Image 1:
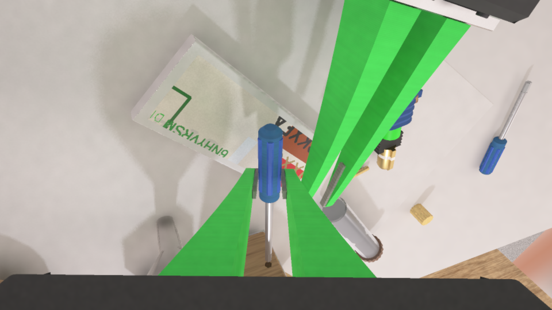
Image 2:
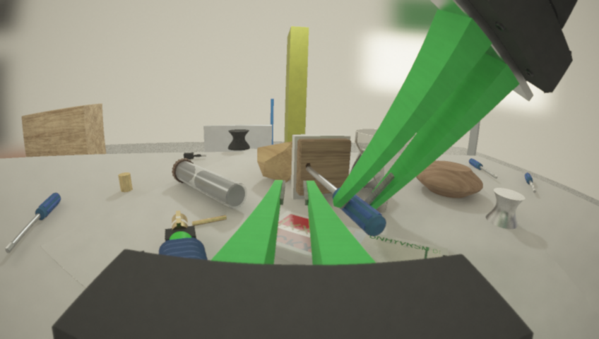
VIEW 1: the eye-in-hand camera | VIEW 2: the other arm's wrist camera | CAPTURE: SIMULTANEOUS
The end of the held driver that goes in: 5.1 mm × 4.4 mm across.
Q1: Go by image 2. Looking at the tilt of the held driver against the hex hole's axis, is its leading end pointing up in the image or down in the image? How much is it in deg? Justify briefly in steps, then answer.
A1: Leading end at (308, 168)
50 mm back along its center line: (329, 186)
If it were straight, that would be at (329, 186)
The difference has a component of 0.0 px down in the image
At about 1.25 px/mm, that's 0.0 / 1.25 = 0.0 mm
Its back end leans asin(0.0 / 50) = 0° that way
Answer: 0 degrees
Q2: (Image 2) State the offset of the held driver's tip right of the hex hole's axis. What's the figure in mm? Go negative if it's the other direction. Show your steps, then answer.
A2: Leading end at (308, 168), hex hole at (308, 165)
Gap along the axis ≈ 3.3 mm
Pushed straight in, it lands at (307, 167)
Its miss has a component of 0.9 px left
Scale that way ≈ 1.02 px/mm
Offset = 0.9 / 1.02 = 0.9 mm
Answer: -0.9
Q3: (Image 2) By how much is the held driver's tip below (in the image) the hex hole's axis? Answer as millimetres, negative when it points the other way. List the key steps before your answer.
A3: Leading end at (308, 168), hex hole at (308, 165)
Gap along the axis ≈ 3.3 mm
Pushed straight in, it lands at (307, 167)
Its miss has a component of 2.1 px down in the image
Scale that way ≈ 1.03 px/mm
Offset = 2.1 / 1.03 = 2.0 mm
Answer: +2.0
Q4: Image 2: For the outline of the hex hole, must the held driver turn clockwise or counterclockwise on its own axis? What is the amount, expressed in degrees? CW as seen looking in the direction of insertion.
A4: Hard to tell from this view: probably between 8 degrees clockwise and 29 degrees counterclockwise. A closer look or another angle would help.
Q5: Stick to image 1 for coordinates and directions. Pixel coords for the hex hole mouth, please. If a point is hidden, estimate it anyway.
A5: (268, 264)
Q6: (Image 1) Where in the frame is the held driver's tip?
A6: (268, 259)
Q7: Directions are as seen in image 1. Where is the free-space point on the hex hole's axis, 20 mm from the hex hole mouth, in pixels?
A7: (268, 249)
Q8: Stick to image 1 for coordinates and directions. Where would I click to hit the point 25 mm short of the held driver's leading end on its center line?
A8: (268, 239)
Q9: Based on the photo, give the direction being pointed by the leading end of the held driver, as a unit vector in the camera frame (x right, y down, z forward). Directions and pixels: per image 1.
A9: [-0.02, 0.76, 0.64]
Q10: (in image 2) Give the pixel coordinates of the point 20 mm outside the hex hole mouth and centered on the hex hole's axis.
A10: (315, 171)
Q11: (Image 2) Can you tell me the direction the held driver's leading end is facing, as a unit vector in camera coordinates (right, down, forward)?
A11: [-0.29, -0.27, 0.92]
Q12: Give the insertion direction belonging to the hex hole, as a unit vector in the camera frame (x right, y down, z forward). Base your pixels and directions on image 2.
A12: [-0.29, -0.27, 0.92]
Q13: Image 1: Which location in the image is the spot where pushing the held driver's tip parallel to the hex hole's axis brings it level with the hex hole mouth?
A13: (268, 261)
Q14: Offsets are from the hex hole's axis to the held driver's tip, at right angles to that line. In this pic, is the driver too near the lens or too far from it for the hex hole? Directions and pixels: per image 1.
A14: Too far
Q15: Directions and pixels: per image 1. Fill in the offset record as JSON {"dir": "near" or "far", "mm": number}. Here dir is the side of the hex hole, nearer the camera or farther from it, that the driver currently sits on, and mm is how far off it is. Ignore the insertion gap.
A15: {"dir": "far", "mm": 2.2}
